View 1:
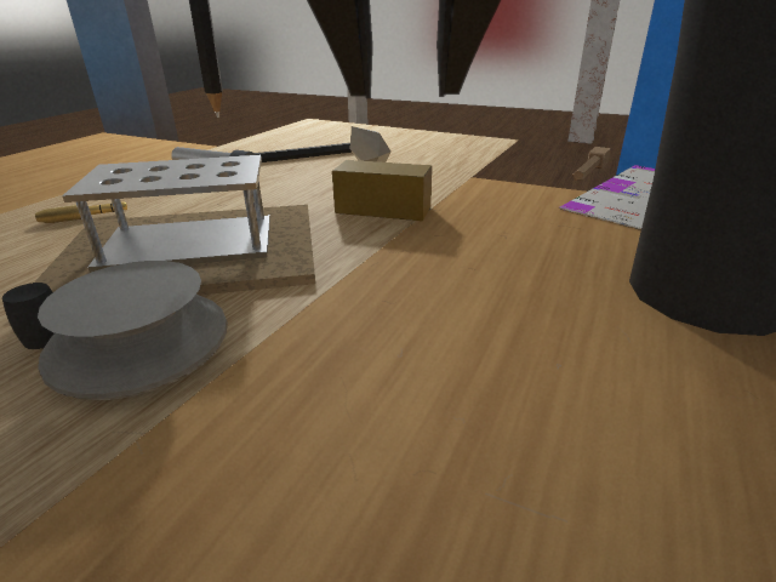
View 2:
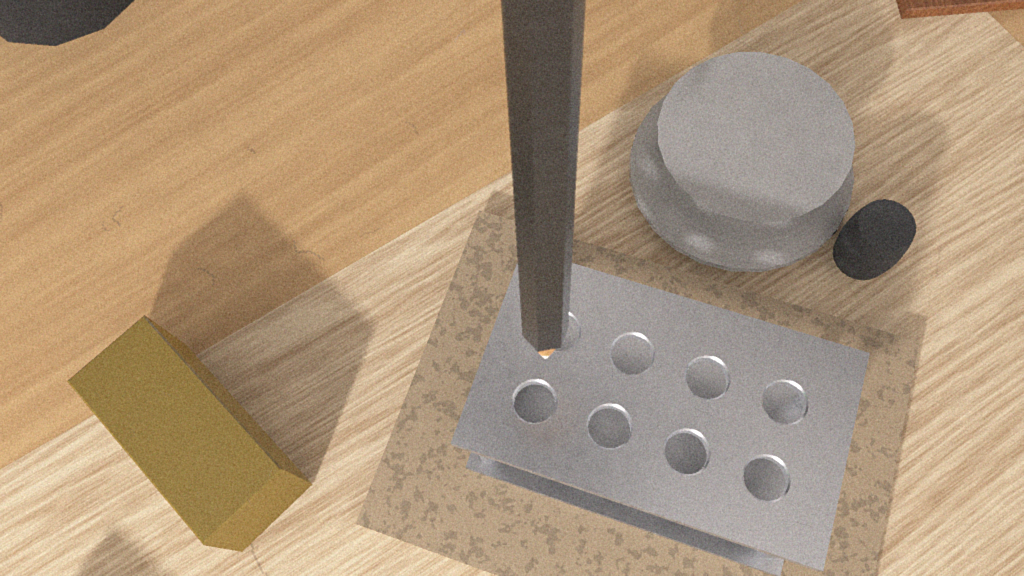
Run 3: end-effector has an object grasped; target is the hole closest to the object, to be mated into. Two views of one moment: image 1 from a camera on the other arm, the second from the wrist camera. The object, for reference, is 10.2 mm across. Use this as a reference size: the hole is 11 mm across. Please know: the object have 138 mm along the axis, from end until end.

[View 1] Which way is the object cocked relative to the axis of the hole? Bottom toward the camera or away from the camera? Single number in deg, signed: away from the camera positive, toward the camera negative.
7
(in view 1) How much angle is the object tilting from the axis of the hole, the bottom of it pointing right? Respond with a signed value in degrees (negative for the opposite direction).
-1
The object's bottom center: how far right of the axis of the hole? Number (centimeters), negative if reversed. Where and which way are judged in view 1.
-0.2
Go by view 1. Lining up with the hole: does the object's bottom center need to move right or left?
right
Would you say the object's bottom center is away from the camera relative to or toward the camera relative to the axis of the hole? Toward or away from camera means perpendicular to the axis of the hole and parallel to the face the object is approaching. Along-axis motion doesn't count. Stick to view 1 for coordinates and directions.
toward
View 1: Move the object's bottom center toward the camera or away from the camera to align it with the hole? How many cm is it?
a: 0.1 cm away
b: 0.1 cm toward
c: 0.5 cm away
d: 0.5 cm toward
c
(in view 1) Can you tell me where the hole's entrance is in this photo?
(230, 164)
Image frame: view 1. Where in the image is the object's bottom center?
(218, 117)
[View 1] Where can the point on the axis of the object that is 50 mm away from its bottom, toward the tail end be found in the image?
(201, 16)
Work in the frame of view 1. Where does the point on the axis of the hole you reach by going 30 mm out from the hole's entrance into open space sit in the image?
(221, 111)
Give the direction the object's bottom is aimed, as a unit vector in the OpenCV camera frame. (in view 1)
[-0.04, 0.80, 0.59]
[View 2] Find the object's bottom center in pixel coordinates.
(545, 356)
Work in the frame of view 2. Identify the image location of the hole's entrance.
(534, 401)
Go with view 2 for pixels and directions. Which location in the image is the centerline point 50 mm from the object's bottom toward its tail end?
(545, 247)
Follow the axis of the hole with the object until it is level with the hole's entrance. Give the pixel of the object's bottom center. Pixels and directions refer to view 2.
(546, 385)
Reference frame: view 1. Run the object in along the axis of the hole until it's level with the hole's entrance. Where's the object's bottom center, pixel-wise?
(226, 166)
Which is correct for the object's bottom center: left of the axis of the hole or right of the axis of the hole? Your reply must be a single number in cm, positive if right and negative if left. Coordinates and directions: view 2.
0.3
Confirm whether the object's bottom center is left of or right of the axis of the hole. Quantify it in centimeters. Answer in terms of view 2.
right, 0.3 cm
